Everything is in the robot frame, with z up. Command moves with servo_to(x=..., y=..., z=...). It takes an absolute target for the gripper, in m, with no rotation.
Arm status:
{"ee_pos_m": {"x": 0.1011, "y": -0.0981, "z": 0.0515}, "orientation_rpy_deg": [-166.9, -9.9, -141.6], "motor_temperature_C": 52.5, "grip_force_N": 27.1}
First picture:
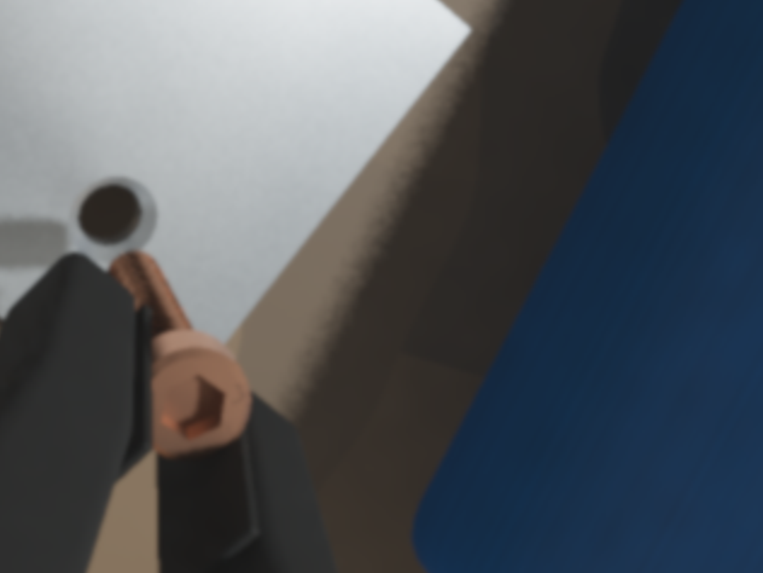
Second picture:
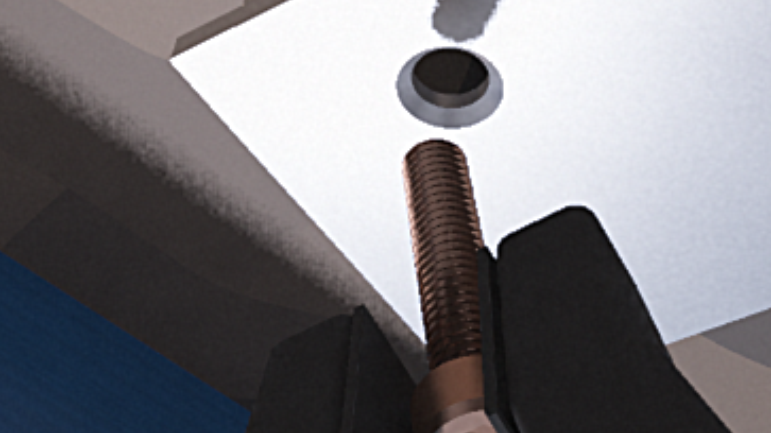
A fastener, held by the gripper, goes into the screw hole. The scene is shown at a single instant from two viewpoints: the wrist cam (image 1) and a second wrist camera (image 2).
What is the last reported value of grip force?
27.1 N
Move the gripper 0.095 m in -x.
servo_to(x=0.0061, y=-0.0981, z=0.0515)
